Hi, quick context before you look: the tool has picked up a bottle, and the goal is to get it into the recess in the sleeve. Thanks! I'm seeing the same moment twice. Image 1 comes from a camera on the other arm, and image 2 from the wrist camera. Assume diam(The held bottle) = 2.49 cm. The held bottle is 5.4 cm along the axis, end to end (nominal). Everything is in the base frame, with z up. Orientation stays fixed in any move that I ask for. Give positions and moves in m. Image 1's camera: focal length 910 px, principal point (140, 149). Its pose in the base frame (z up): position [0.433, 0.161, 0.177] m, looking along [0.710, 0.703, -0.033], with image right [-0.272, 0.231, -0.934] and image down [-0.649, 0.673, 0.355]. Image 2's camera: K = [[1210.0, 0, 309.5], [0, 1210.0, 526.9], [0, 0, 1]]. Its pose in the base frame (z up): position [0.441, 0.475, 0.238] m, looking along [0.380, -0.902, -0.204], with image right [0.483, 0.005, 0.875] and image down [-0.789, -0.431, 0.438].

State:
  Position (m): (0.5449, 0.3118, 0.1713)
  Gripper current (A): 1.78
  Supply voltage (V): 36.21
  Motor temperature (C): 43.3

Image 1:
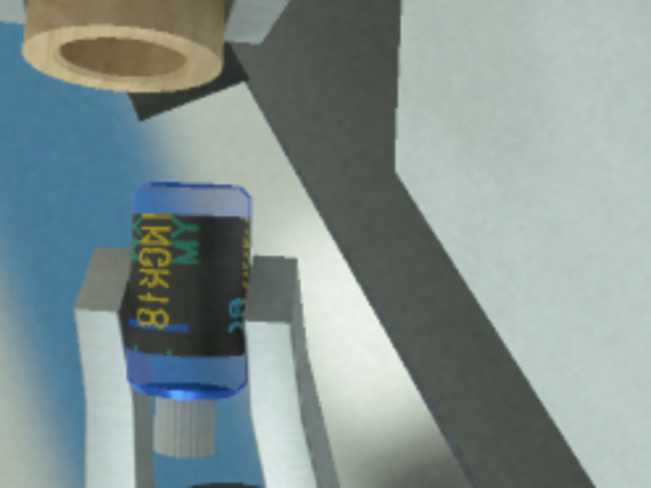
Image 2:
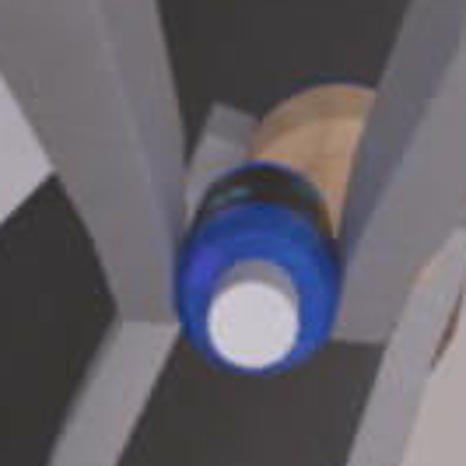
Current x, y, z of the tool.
(0.5449, 0.3118, 0.1713)

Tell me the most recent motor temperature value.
43.3 C

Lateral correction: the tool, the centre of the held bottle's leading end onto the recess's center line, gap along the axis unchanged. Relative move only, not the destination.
(0.0034, -0.0078, 0.0149)
